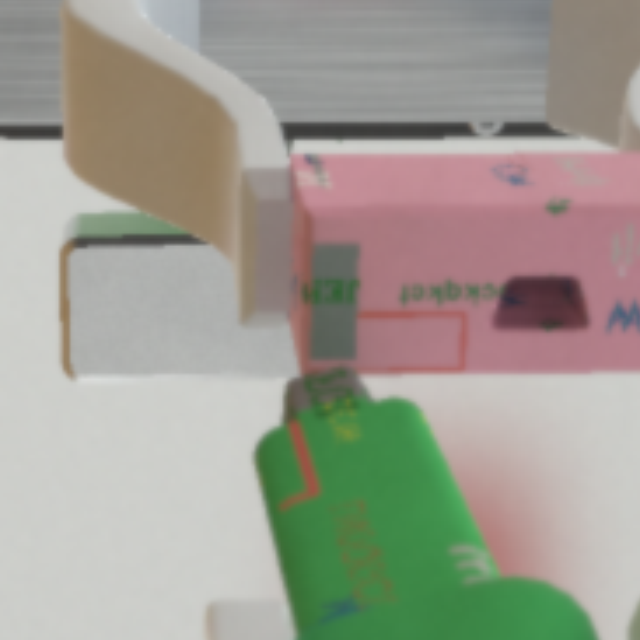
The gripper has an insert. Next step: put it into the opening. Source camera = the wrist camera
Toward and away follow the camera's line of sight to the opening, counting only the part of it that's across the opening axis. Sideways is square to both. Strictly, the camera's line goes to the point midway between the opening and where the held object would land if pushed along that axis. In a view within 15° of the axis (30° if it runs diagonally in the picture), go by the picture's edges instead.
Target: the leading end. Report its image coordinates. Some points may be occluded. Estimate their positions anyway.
[323, 395]

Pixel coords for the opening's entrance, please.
[541, 303]

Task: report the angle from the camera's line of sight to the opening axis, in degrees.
25

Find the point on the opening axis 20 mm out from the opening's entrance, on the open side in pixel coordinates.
[596, 400]

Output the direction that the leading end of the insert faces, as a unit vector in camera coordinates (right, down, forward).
[-0.08, -0.27, 0.96]

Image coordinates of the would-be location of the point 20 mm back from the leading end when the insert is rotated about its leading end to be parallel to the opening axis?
[348, 504]

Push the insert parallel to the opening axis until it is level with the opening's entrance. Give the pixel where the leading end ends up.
[321, 387]

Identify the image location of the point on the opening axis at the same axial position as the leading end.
[545, 311]

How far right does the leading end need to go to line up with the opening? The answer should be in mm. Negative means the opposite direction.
20.4

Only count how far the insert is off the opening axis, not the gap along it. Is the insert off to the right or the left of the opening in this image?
The left

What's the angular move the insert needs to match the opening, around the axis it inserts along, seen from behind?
14 degrees clockwise

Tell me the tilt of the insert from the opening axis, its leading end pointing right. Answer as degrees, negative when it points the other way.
-3

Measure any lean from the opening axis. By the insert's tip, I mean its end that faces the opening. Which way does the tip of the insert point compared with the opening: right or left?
Left
